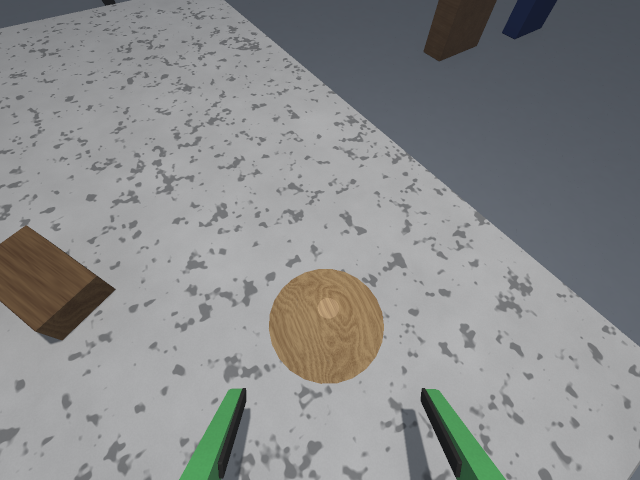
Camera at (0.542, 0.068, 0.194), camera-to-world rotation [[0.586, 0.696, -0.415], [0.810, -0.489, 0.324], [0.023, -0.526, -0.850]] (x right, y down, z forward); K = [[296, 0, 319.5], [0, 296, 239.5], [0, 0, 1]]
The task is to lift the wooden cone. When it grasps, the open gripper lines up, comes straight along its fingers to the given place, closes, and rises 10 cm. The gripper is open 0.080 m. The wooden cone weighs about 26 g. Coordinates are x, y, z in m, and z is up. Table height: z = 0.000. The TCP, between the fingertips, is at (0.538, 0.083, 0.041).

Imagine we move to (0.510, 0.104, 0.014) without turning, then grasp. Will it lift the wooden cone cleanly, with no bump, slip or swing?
No

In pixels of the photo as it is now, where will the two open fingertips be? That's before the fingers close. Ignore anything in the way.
(263, 330) and (396, 331)

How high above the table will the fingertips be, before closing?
0.014 m

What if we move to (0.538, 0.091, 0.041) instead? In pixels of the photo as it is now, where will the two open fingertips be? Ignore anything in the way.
(262, 381) and (432, 381)

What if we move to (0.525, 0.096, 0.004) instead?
(267, 363) and (400, 363)
